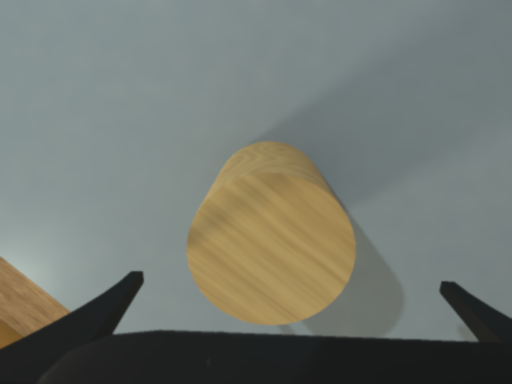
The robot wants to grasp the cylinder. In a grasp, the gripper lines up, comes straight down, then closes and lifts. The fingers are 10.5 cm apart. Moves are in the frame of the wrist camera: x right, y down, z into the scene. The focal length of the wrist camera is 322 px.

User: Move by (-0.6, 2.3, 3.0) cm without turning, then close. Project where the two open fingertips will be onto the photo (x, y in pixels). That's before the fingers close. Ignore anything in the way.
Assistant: (154, 309) and (389, 318)

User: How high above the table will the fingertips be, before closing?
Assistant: 5.9 cm

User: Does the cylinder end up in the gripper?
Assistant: No

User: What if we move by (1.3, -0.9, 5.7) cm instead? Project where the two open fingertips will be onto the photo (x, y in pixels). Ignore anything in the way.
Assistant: (205, 231) and (403, 236)

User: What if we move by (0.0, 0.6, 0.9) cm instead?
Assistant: (151, 286) and (426, 296)

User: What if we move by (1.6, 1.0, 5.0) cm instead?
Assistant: (208, 269) and (415, 276)

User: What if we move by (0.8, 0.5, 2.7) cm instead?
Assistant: (181, 272) and (422, 280)
